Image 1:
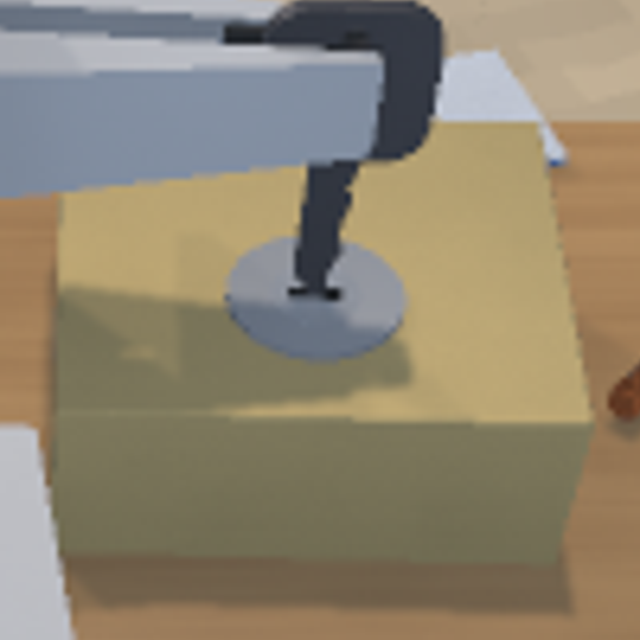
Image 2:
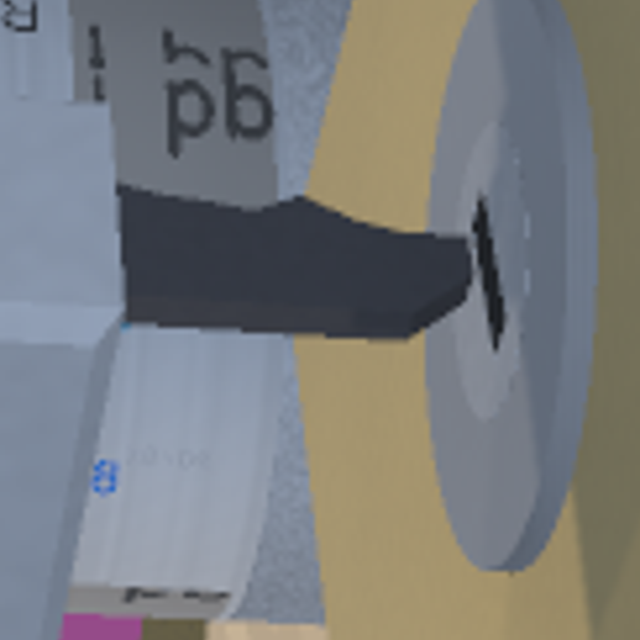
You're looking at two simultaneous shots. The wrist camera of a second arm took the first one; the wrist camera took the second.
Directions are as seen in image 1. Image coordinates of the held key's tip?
(315, 288)
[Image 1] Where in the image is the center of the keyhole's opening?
(315, 293)
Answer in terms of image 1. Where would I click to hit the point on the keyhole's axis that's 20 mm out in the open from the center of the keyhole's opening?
(332, 181)
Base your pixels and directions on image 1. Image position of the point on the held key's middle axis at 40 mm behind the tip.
(352, 52)
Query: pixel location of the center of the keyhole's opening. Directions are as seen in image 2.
(489, 271)
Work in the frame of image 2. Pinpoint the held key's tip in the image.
(467, 269)
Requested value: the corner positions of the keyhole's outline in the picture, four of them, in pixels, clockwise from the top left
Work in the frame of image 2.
(483, 185), (507, 320), (495, 358), (471, 224)
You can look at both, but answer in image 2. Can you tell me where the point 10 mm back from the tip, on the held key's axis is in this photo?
(244, 254)
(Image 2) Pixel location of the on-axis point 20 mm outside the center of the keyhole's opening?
(44, 245)
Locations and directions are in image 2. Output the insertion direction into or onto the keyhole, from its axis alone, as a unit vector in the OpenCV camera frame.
[1.00, 0.06, 0.05]
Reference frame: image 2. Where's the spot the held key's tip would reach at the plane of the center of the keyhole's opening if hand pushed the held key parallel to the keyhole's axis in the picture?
(490, 270)
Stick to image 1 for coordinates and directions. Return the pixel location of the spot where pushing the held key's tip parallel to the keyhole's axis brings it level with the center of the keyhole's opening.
(315, 294)
